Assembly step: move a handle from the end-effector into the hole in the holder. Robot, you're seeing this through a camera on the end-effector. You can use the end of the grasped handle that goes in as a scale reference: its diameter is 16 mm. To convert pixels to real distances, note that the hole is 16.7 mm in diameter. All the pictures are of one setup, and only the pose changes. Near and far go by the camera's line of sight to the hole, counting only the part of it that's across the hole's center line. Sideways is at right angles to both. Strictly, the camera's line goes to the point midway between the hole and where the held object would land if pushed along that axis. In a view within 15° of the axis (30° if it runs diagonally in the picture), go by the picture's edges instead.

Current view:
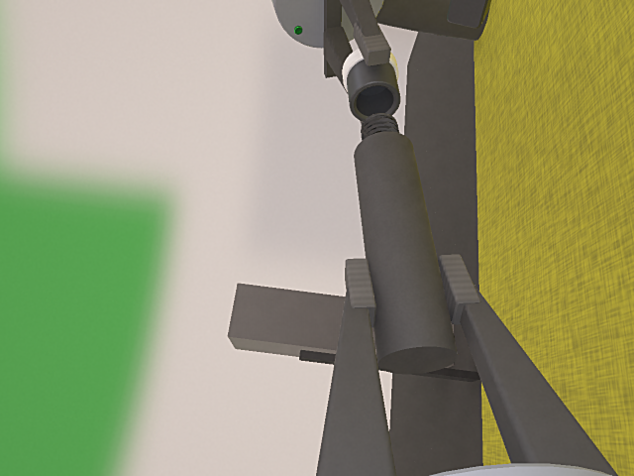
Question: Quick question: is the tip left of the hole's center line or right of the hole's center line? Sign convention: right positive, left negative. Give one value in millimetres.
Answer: 0.0
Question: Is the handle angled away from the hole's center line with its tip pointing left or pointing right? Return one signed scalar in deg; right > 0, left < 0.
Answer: 0

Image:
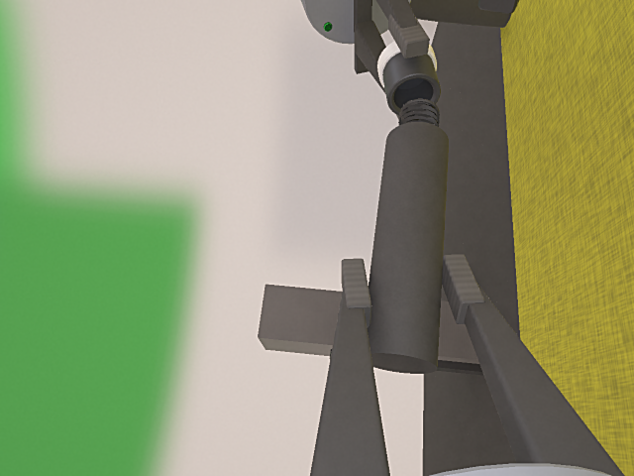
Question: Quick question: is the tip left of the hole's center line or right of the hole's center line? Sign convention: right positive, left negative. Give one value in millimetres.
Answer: +0.8
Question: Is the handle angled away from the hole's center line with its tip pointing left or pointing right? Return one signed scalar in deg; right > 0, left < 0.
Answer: +14

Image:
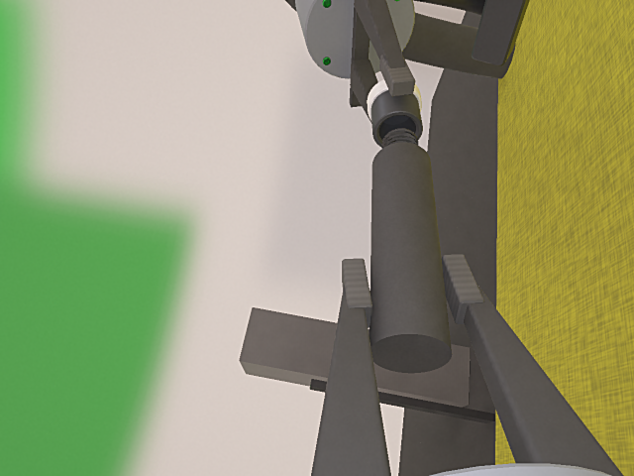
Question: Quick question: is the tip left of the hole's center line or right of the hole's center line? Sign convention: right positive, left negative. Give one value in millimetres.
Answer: +0.4
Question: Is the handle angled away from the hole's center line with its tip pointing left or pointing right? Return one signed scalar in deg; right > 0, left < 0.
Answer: +3

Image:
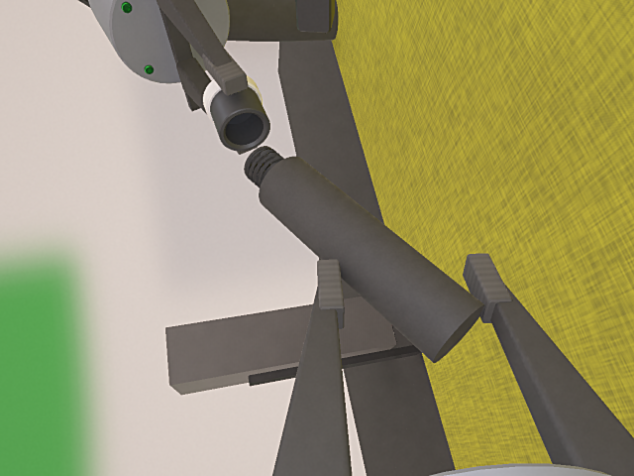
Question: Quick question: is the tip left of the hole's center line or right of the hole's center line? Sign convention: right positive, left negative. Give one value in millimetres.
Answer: +0.2
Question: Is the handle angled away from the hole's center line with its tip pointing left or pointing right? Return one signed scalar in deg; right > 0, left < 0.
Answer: -21

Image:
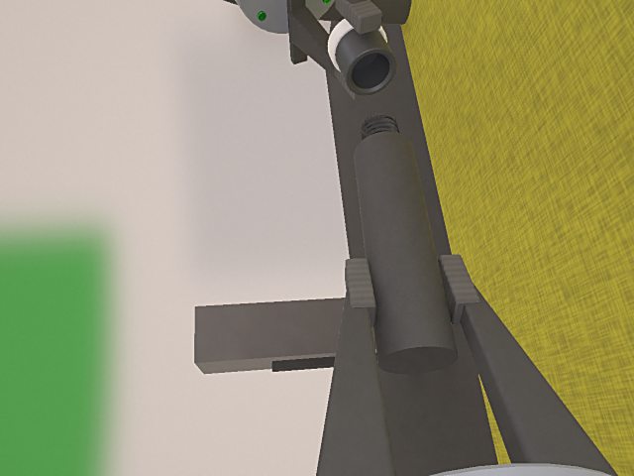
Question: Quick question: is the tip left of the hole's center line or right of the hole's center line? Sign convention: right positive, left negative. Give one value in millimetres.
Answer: -7.1
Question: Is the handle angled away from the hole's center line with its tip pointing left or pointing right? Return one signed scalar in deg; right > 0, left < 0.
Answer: +11

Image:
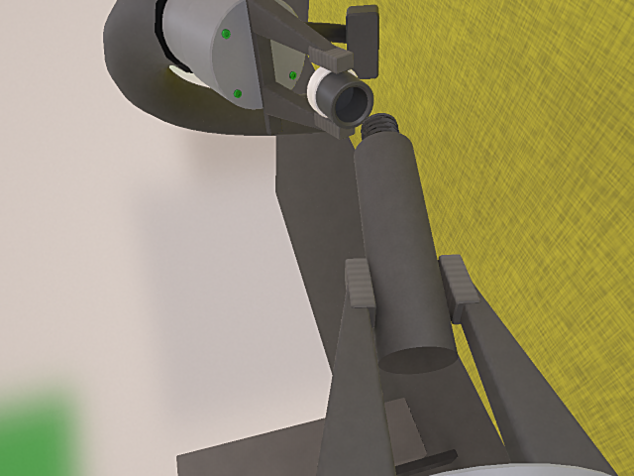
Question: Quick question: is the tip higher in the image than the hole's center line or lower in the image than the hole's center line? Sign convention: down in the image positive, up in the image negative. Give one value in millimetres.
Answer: -0.1
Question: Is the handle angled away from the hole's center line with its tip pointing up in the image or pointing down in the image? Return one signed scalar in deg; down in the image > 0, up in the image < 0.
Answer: -27

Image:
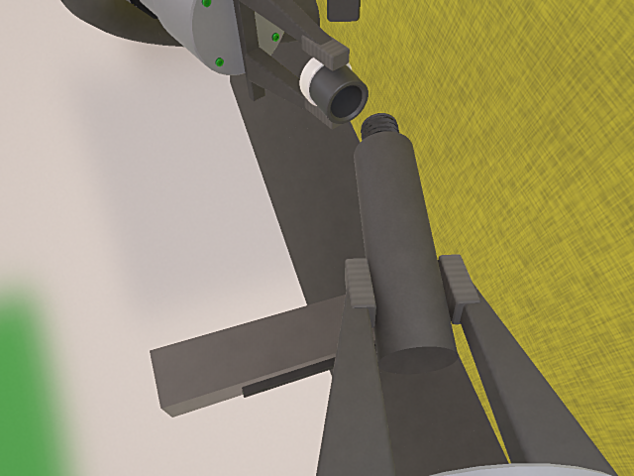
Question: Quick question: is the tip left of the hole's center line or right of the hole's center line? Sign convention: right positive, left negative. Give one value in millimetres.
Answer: +3.0
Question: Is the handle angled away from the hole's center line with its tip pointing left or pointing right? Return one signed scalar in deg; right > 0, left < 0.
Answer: +22

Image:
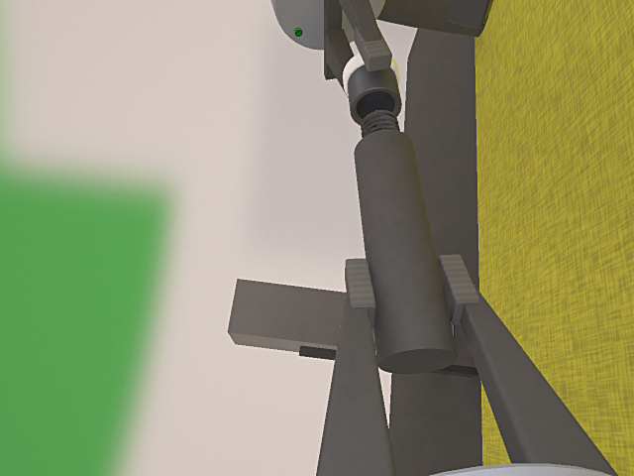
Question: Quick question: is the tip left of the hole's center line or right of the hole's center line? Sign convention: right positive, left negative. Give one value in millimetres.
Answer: +0.4
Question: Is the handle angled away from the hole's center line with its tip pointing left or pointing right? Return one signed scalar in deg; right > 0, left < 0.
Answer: 0
